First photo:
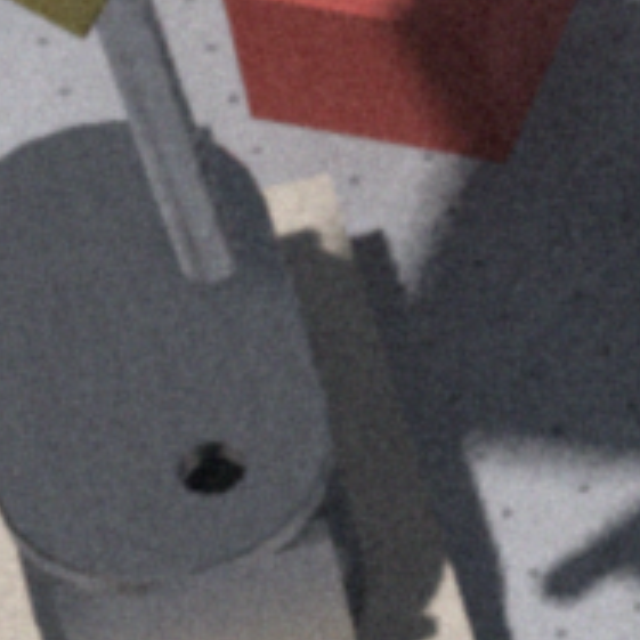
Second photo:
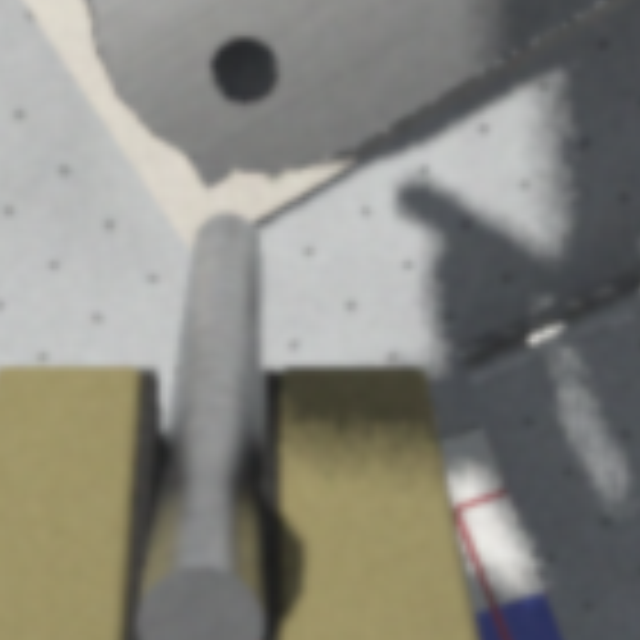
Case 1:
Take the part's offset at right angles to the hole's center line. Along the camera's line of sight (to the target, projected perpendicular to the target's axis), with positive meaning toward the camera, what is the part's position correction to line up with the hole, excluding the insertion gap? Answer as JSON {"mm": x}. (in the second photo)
{"mm": 6.5}
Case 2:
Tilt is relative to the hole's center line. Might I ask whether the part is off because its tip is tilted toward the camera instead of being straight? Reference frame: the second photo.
No
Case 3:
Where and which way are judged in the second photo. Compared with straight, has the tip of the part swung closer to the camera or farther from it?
farther
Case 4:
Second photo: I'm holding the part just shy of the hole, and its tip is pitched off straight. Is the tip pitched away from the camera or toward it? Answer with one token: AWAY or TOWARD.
AWAY
